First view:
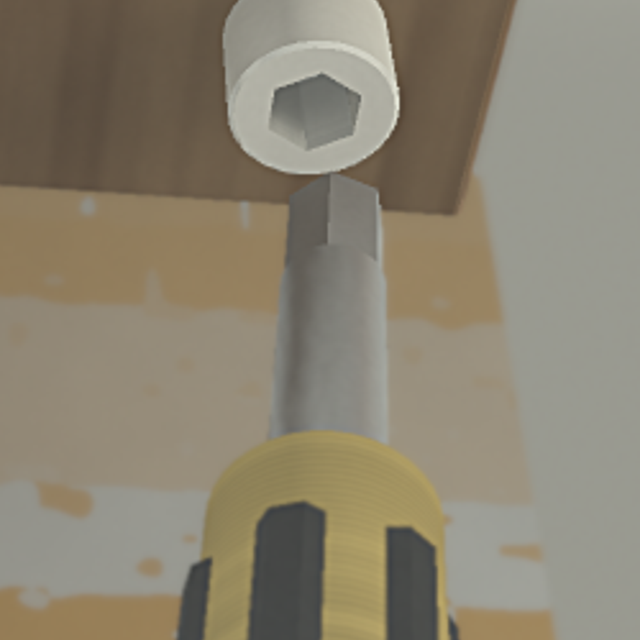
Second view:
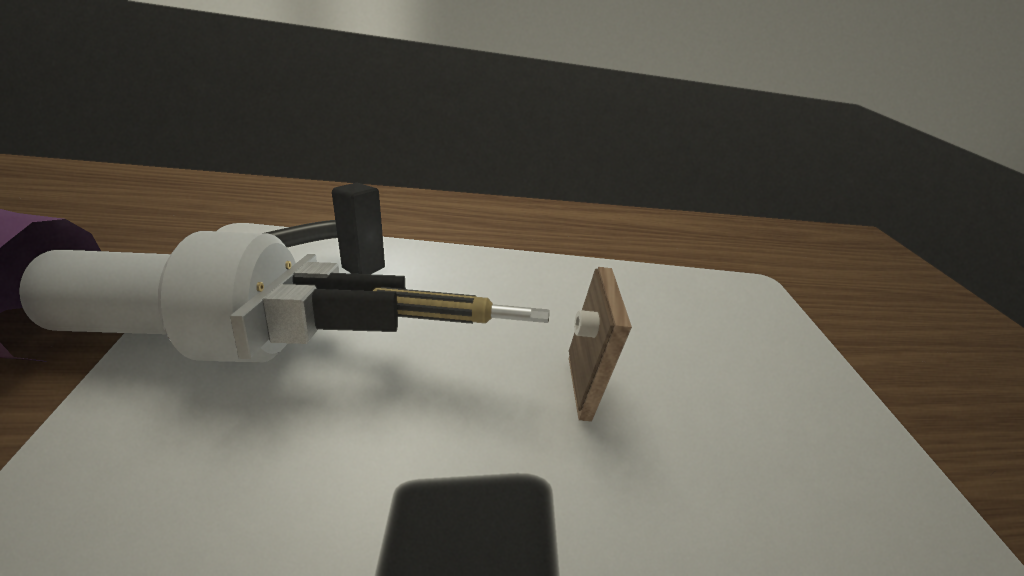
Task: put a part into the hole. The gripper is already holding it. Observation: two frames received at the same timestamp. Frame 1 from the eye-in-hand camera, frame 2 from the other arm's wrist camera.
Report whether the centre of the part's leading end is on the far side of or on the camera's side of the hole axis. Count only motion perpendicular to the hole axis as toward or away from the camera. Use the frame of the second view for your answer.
far side

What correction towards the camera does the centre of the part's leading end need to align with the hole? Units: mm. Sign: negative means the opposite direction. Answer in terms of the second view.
+2.4

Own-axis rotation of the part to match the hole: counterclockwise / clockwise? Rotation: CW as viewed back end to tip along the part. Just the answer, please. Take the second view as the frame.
clockwise

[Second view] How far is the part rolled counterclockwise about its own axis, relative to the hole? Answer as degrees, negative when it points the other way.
+15

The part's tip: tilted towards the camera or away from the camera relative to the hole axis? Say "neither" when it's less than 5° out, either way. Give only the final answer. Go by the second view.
towards

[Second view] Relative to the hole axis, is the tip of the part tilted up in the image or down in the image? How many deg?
1° up

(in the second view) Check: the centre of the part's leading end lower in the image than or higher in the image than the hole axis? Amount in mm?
1.9 mm higher

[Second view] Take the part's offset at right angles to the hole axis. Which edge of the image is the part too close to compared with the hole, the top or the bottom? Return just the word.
top

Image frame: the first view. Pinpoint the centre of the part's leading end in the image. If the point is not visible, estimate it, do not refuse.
(336, 210)

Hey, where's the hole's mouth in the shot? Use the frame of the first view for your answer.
(314, 112)

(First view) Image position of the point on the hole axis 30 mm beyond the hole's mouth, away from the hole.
(348, 385)

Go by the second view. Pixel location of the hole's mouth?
(577, 322)

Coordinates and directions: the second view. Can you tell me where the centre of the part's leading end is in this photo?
(549, 316)

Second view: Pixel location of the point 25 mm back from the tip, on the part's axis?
(503, 312)

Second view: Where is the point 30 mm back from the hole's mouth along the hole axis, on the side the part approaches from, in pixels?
(522, 317)

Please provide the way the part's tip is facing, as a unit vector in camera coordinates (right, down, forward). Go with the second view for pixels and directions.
[0.99, 0.09, -0.08]

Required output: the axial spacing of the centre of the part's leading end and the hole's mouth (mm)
15.4

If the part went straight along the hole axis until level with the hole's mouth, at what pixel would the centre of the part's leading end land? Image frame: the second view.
(576, 319)

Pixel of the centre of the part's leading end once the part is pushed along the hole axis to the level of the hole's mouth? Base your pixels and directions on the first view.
(319, 82)

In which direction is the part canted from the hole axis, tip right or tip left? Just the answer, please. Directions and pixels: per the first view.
right
